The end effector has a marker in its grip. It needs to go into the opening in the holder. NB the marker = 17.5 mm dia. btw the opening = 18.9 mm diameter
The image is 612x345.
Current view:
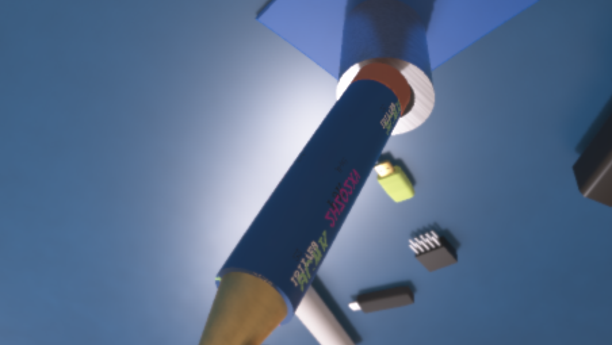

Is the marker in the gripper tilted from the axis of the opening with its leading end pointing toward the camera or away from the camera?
away
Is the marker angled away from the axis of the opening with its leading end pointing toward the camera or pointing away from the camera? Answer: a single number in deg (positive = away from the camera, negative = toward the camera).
5
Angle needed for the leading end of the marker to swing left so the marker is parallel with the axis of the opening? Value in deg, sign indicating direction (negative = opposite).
17
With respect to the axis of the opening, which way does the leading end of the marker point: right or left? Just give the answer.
right
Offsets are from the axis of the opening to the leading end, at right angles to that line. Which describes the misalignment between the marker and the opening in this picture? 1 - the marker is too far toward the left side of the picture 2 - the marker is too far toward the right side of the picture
1
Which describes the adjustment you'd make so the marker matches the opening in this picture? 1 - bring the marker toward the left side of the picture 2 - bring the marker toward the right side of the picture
2
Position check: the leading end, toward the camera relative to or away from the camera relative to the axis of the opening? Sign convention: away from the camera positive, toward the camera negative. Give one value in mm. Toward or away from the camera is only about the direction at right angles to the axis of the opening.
-9.2
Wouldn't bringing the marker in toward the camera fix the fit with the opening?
No
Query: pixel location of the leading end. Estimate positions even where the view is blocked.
(383, 86)
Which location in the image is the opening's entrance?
(385, 97)
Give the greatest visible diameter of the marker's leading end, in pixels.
52 px
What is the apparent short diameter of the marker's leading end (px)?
41 px
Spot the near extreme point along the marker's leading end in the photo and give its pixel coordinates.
(383, 64)
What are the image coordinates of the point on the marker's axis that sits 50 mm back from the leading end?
(321, 186)
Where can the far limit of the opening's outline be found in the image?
(385, 120)
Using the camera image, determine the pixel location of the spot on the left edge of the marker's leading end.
(358, 82)
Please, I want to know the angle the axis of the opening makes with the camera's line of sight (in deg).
35 degrees
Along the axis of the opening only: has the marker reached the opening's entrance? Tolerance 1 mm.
no
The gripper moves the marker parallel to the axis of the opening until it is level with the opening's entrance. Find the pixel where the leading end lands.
(383, 74)
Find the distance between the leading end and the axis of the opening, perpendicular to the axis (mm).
9.2 mm
